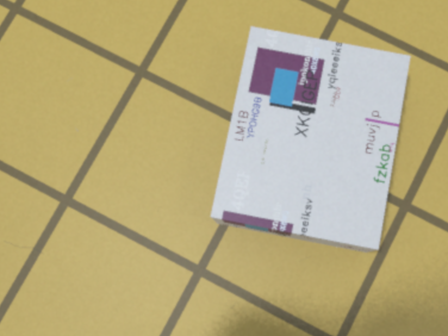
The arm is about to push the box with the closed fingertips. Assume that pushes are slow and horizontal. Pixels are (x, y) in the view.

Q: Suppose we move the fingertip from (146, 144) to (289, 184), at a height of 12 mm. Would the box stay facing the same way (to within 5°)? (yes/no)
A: no
